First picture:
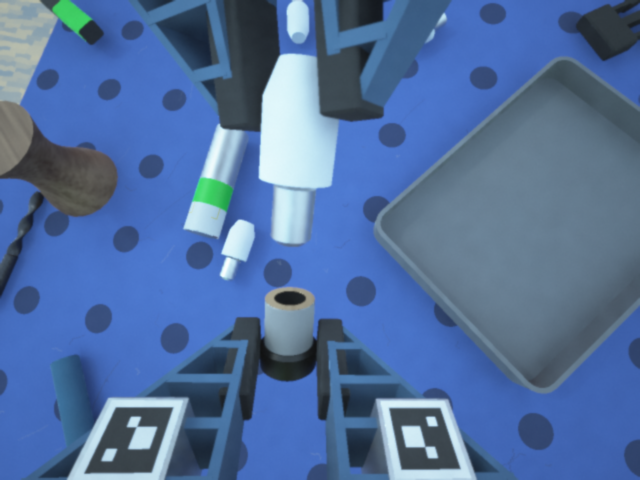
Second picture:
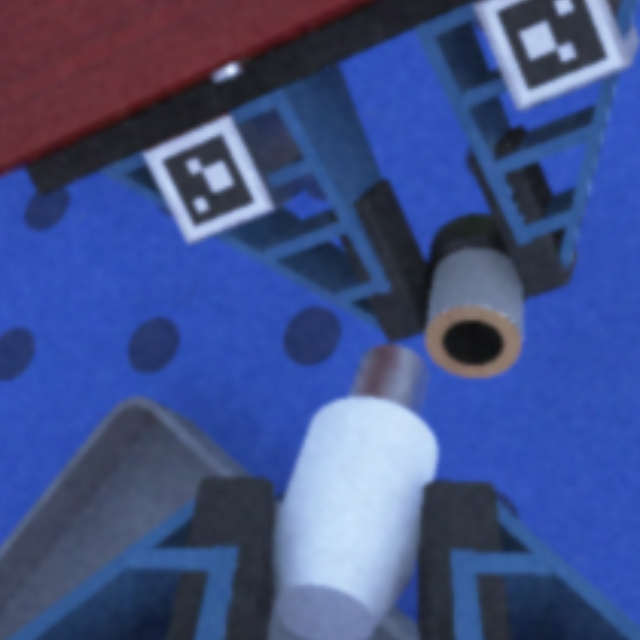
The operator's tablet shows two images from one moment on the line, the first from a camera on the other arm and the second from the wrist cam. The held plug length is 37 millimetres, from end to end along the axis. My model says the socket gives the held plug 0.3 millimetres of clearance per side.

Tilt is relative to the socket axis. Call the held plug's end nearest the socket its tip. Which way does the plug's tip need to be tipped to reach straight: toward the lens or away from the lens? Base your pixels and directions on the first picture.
Toward the lens, by 3°.

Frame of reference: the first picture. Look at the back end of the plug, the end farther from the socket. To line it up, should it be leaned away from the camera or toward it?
Away

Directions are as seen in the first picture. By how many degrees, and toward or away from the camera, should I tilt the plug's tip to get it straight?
3 degrees, toward the camera.

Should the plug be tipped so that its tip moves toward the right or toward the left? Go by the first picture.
Its tip should move toward the right.

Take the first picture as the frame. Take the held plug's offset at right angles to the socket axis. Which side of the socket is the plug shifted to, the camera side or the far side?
The camera side, 19.2 mm.

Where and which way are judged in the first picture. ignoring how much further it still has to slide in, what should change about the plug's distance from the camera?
make it farther

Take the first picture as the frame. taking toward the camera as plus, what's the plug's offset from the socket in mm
+19.2 mm
